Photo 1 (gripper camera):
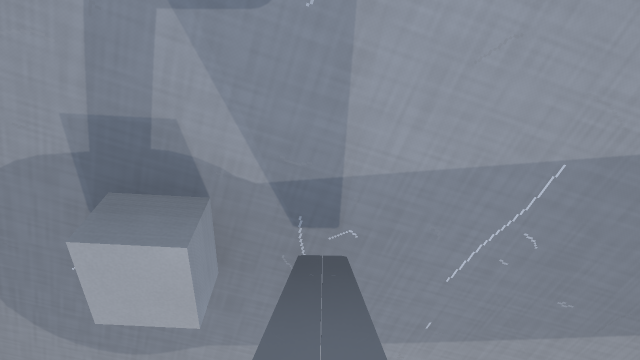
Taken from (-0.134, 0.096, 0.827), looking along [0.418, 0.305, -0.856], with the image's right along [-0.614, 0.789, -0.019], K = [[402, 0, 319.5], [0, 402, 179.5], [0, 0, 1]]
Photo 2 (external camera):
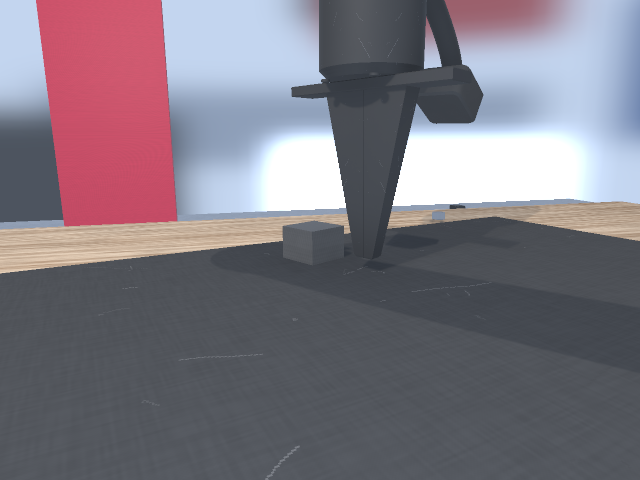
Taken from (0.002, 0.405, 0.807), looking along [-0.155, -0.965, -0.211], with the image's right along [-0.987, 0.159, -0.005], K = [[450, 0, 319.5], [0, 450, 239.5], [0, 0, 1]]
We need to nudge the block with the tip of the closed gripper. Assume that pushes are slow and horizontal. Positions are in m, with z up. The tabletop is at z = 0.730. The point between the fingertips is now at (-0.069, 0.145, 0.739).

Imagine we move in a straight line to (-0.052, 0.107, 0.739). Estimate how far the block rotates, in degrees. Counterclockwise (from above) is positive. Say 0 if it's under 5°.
18
